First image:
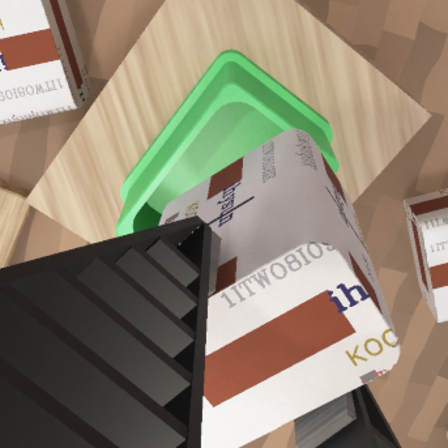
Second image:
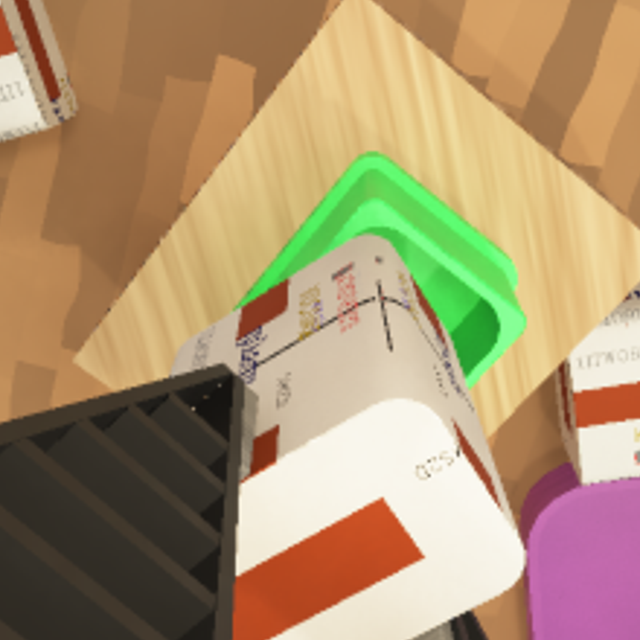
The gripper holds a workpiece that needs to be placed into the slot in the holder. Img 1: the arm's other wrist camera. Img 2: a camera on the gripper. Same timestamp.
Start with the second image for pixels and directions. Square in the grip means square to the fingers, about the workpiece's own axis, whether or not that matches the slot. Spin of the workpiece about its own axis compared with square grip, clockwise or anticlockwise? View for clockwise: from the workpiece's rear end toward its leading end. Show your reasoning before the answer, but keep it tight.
Across its leading end, its midline runs from (210, 416) to (422, 291)
Square in the fingers, that would run from (225, 432) to (407, 273)
So it's rolled about 11° clockwise
Answer: Clockwise
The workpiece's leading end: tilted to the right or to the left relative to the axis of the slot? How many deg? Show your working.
Leading end at (313, 355)
50 mm back along its center line: (313, 527)
If it were straight, that would be at (293, 521)
The difference has a component of 20.3 px to the right
At about 8.94 px/mm, that's 20.3 / 8.94 = 2.3 mm
Its rear end leans asin(2.3 / 50) = 3° that way, so its leading end points to the left
Answer: Left, 3°
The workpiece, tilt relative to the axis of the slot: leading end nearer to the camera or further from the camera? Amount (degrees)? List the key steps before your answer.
If it were straight, the workpiece would be seen about 22° from end-on
It's seen about 23° from end-on
Its rear end leans 23 - 22 = 1° further from the camera, so its leading end points nearer to the camera
Answer: Nearer, 1°
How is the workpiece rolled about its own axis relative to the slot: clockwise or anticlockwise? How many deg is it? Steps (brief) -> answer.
Across its leading end, its midline runs from (210, 416) to (422, 291)
Matched to the slot, that would run from (238, 443) to (394, 261)
So it's rolled about 19° clockwise
Answer: Clockwise, 19°
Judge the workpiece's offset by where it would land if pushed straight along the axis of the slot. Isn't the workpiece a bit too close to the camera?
Yes
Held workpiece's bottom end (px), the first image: (257, 211)
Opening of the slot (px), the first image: (225, 199)
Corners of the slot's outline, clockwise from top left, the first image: (231, 90), (332, 166), (220, 295), (122, 231)
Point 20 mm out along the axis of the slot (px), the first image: (225, 237)
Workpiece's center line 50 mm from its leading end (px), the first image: (256, 329)
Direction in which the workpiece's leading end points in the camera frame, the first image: [0.00, -0.40, 0.92]
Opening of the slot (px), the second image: (358, 367)
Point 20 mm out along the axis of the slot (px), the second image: (358, 421)
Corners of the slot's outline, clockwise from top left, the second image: (373, 209), (516, 324), (345, 506), (208, 408)
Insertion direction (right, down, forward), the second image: [0.04, -0.38, 0.92]
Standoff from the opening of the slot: 1.5 mm
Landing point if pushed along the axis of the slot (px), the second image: (313, 352)
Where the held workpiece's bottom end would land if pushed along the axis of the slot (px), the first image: (256, 208)
